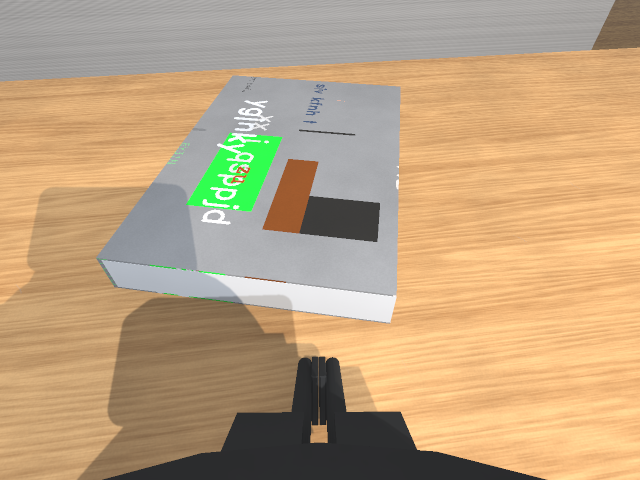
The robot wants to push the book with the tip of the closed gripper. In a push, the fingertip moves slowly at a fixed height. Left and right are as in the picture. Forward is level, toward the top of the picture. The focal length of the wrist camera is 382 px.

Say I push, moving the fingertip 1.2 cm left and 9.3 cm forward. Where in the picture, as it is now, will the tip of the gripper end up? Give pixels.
(295, 208)

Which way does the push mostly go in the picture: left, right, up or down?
up

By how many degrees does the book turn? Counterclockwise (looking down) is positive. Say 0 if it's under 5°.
0
